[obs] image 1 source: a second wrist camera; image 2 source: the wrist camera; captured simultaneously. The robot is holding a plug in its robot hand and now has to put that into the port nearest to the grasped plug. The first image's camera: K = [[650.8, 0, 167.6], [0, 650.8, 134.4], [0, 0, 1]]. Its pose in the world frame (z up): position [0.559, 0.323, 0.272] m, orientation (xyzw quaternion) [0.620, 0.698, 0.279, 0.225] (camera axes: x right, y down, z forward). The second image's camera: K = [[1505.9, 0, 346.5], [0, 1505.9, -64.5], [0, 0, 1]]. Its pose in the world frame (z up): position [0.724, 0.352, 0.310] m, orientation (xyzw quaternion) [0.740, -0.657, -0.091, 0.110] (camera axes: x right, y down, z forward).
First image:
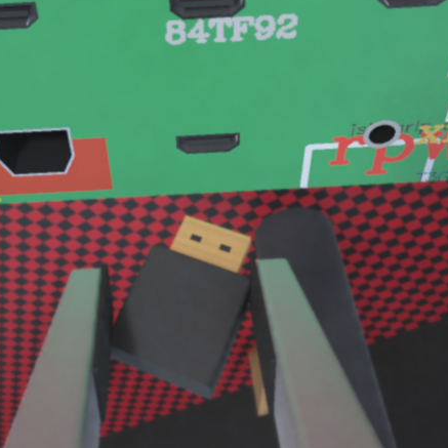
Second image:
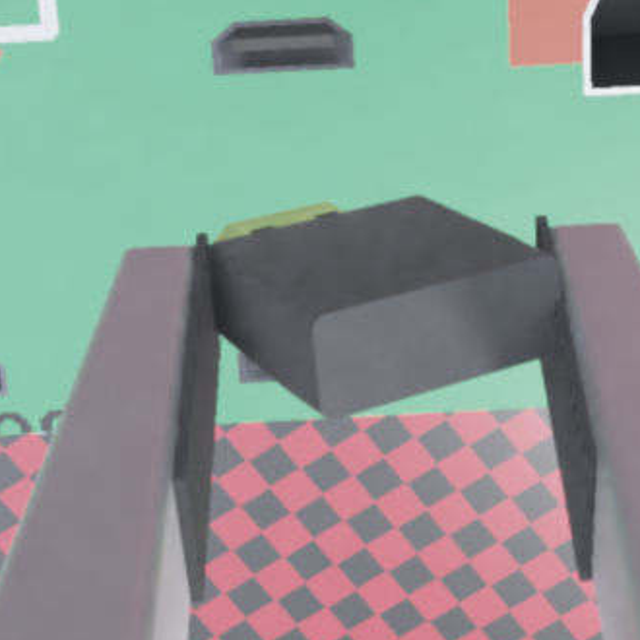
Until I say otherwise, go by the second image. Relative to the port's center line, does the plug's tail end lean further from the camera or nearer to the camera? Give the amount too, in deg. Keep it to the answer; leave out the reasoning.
Nearer, 15 deg

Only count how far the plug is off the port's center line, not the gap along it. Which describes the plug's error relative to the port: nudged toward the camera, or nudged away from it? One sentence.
It's nudged away from the camera.

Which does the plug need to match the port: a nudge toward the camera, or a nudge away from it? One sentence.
It needs a nudge toward the camera.

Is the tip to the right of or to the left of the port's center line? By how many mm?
Right, 1 mm

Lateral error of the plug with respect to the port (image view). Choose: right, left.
Right

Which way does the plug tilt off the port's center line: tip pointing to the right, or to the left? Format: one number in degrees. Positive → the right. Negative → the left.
-24

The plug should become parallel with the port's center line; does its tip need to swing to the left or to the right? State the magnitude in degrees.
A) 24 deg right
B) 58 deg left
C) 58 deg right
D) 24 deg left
A

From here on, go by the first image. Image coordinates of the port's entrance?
[207, 143]

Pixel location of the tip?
[218, 231]

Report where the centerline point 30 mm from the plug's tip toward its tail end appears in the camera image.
[158, 368]

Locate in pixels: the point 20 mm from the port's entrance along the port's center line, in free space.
[214, 204]

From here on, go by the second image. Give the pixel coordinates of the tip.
[279, 235]

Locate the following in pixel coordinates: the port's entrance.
[282, 45]

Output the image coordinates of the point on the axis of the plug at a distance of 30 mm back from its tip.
[440, 333]

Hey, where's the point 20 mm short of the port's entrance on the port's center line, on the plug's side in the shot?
[275, 117]

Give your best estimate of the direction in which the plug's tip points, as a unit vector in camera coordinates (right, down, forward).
[-0.43, -0.06, 0.90]

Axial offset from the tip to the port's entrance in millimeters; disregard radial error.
33 mm

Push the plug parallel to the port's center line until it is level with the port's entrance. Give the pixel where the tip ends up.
[289, 96]

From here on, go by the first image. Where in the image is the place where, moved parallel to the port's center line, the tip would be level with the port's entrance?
[206, 125]

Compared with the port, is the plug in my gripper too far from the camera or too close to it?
It's too close to the camera.

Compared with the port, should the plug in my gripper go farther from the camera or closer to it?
It should go farther from the camera.

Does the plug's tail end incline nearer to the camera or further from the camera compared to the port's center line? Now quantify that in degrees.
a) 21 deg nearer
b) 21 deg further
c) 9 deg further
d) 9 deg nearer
c

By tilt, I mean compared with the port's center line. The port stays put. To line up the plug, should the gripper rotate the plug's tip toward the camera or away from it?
Rotate the tip 9° away from the camera.
